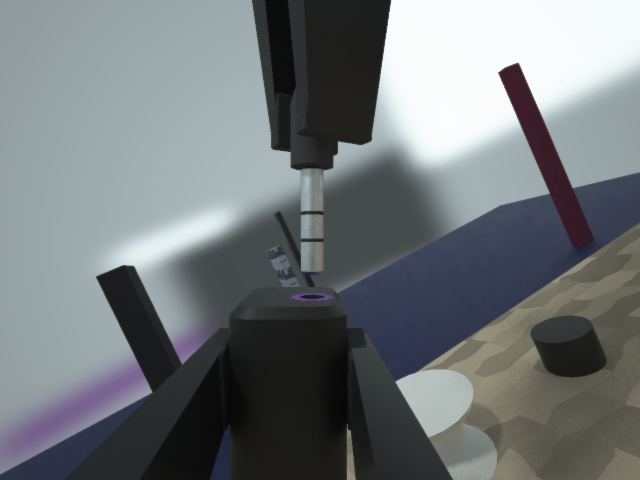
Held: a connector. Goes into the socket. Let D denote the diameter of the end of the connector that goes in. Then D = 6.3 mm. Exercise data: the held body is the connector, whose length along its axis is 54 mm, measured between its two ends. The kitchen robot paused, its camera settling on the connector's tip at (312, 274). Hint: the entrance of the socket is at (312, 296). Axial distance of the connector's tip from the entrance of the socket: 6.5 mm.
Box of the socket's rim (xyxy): [300, 294, 324, 299]
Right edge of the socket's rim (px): (324, 296)
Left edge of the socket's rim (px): (300, 297)
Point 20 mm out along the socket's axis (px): (312, 225)
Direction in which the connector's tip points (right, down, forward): [0.00, 1.00, 0.01]
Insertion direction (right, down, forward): [0.00, 1.00, 0.01]
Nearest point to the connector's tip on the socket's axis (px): (312, 274)
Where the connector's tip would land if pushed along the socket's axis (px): (312, 296)
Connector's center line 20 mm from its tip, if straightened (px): (312, 202)
